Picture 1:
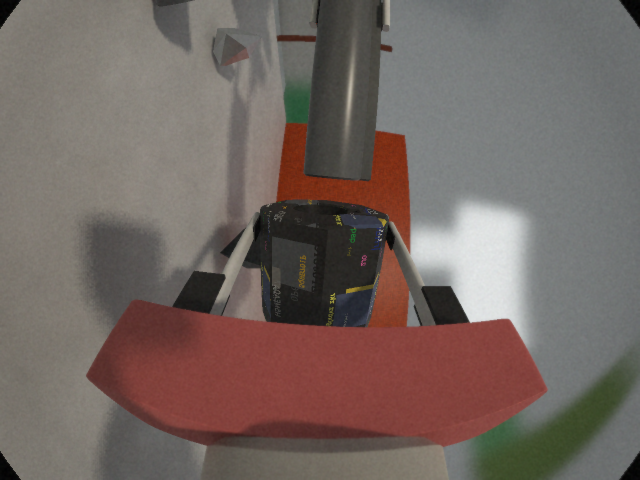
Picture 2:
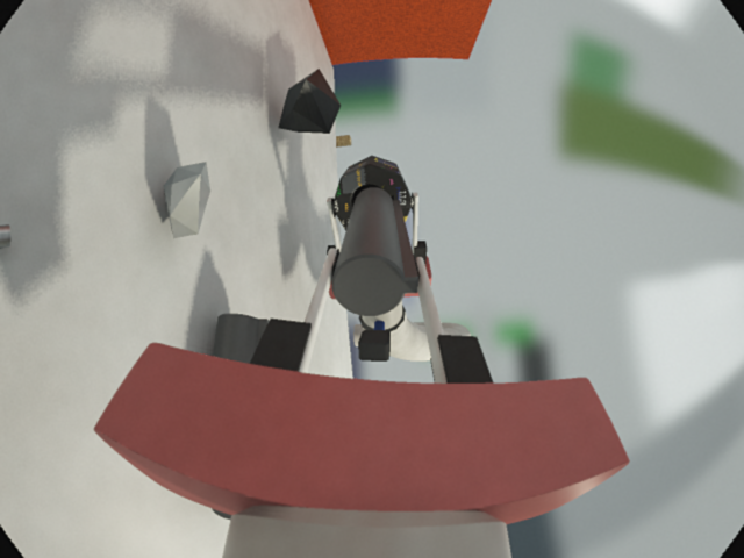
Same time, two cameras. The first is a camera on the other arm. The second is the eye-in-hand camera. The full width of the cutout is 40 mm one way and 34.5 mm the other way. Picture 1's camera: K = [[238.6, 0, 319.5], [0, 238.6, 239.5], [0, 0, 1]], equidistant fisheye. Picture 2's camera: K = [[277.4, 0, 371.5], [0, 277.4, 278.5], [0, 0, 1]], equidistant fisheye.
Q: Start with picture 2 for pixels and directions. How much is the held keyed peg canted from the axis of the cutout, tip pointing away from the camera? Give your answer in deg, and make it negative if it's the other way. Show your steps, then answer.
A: Tip at [373, 205]
50 mm back along its center line: [372, 225]
If it were straight, that would be at [371, 225]
The difference has a component of 0.5 px closer to the camera
At about 1.3 px/mm, that's 0.5 / 1.3 = 0.4 mm
Its back end leans asin(0.4 / 50) = 0° that way
Answer: 0

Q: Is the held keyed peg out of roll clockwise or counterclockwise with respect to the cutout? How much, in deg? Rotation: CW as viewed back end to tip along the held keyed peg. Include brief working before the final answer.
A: Across its tip, its midline runs from [352, 207] to [394, 204]
Matched to the cutout, that would run from [352, 207] to [394, 204]
So it's rolled about 0°
Answer: 0°
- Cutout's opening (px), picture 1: [321, 208]
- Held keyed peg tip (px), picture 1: [331, 177]
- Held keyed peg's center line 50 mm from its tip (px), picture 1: [338, 96]
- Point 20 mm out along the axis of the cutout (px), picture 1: [323, 175]
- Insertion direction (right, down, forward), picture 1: [-0.07, 0.95, 0.31]
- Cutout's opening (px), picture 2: [369, 201]
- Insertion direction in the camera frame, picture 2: [0.03, -0.53, 0.85]
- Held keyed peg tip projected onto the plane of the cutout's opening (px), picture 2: [374, 200]
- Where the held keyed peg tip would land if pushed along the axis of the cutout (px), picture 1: [329, 208]
